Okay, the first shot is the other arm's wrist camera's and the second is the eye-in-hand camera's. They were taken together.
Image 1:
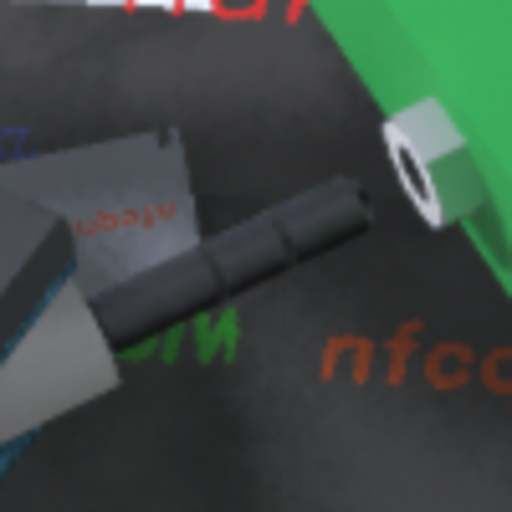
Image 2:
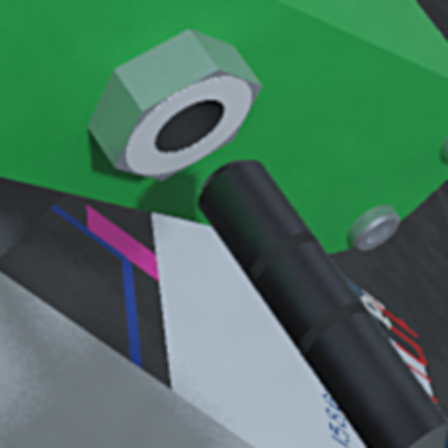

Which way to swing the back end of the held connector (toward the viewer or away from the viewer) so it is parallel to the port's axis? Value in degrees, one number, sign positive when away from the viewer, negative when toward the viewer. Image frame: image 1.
1
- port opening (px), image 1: (413, 174)
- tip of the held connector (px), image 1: (363, 199)
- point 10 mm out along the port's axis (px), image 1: (326, 216)
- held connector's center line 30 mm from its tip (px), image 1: (92, 330)
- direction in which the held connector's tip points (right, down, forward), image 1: [0.85, -0.41, 0.33]
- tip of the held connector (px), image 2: (225, 178)
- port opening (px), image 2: (189, 126)
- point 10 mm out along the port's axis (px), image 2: (250, 214)
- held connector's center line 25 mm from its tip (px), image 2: (391, 412)
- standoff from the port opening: 6 mm
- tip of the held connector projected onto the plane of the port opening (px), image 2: (189, 126)
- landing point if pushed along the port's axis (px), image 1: (414, 174)
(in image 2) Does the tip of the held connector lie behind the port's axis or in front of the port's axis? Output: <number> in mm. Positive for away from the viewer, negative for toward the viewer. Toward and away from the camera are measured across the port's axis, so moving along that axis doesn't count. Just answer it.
0
